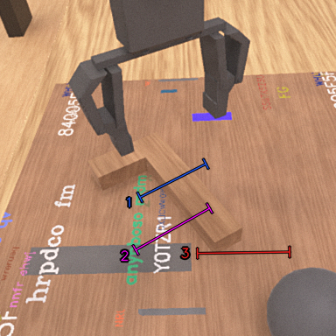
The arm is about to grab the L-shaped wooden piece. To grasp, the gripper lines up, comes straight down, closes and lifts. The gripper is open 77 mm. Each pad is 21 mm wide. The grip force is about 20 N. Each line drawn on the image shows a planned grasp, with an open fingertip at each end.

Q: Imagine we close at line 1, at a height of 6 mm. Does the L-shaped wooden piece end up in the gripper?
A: Yes
